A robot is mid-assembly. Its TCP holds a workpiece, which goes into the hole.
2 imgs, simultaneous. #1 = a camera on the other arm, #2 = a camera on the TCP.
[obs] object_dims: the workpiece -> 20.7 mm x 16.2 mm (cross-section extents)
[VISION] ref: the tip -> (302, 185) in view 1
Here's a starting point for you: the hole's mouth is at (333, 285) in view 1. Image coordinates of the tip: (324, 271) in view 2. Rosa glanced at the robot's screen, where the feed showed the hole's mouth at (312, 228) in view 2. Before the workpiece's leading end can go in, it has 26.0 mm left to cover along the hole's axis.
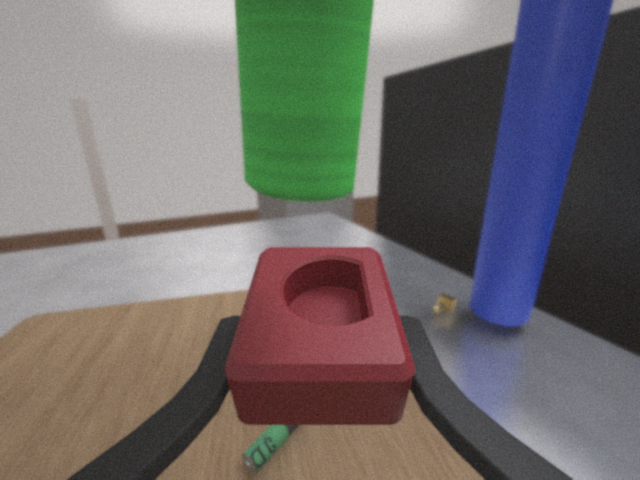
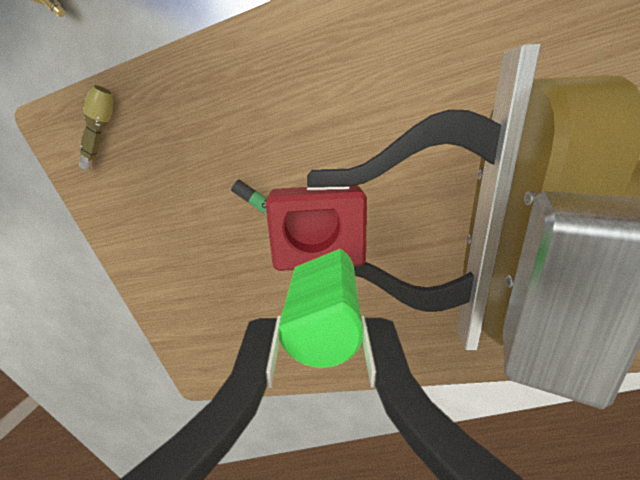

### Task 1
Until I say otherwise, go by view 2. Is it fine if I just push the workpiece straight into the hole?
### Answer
Not yet. Swing the workpiece's rear end 5 degrees to the right and 3 degrees away from the viewer, pivoting on its tip. Roll it 22 degrees clockwise, as seen from its rear end. Move the workpiece 2.8 mm to the left and 6.4 mm toward the viewer. Then guide it straight in.
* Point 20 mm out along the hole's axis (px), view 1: (335, 208)
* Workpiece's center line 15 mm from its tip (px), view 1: (305, 94)
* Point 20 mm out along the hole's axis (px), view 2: (313, 248)
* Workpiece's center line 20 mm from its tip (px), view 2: (322, 301)
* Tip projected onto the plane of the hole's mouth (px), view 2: (320, 241)
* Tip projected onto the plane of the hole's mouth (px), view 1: (306, 294)
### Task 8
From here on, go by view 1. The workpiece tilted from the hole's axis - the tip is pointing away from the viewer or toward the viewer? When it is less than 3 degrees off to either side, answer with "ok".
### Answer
Toward
